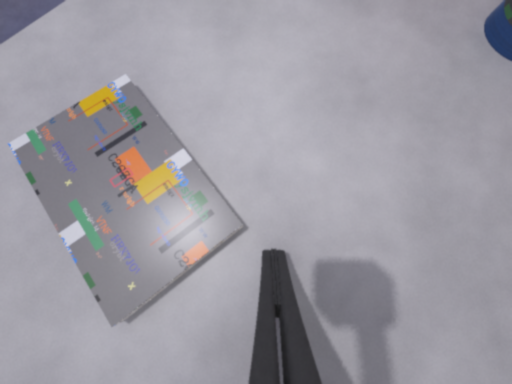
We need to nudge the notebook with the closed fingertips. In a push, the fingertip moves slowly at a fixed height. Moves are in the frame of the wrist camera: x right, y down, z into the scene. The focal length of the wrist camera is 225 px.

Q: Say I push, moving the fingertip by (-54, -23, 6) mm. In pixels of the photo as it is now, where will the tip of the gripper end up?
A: (180, 212)

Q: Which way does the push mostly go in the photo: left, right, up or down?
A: left

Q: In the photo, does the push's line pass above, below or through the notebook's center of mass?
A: Through it

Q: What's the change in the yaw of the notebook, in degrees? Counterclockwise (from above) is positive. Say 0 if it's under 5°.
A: 0

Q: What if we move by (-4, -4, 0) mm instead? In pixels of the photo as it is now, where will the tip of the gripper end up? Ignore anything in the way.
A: (265, 247)
